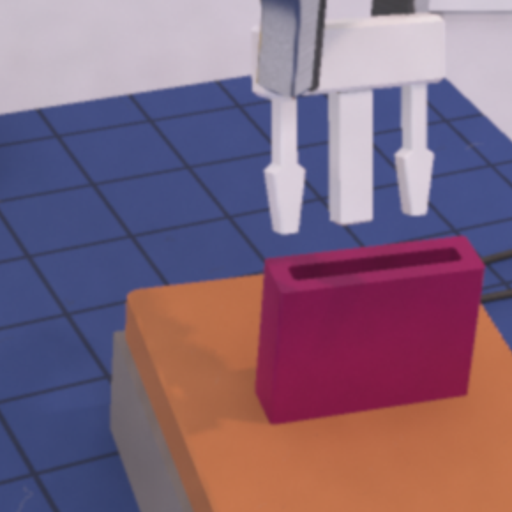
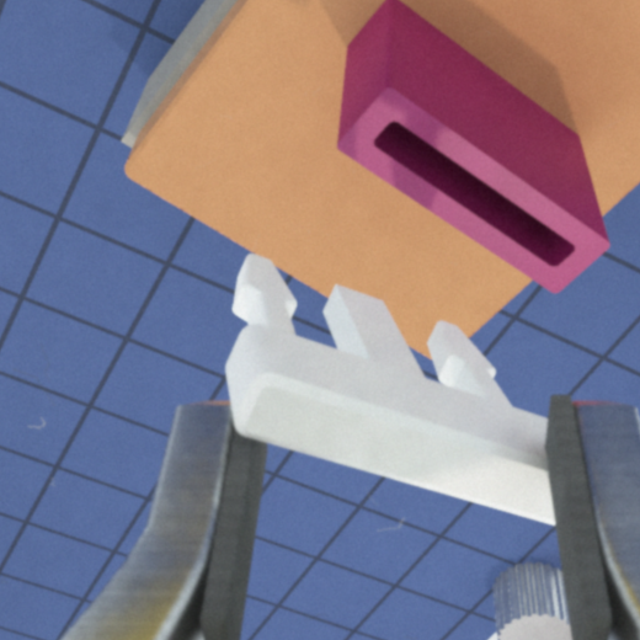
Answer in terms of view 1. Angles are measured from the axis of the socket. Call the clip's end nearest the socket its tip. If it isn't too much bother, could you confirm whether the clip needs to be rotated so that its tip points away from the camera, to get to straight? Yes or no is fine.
Yes
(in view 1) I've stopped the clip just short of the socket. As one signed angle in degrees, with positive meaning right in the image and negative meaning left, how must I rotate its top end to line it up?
6°
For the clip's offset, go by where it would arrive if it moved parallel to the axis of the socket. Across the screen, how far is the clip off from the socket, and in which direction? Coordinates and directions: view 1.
6 mm to the left
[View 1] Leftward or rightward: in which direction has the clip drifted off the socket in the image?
Leftward
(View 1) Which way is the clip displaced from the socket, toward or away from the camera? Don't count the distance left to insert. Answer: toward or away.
toward
